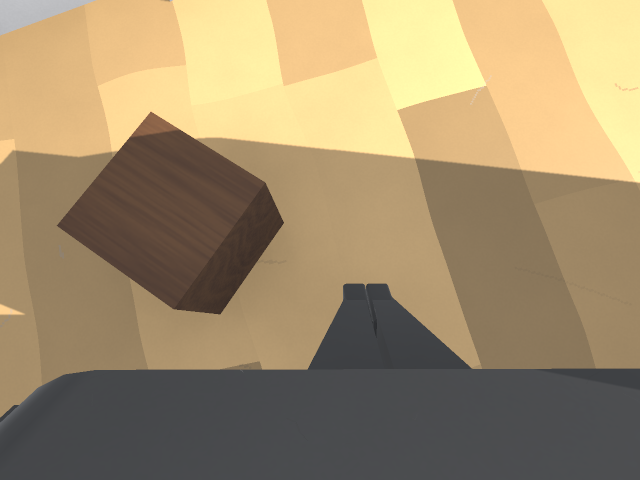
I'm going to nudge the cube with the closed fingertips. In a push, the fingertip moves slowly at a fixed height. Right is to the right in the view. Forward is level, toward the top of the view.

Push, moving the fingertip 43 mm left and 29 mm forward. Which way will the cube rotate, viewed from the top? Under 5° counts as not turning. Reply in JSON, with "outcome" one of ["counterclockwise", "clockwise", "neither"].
{"outcome": "counterclockwise"}

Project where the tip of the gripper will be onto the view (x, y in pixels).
(227, 217)

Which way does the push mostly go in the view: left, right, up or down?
left

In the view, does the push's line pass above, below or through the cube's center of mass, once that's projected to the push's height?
Above it
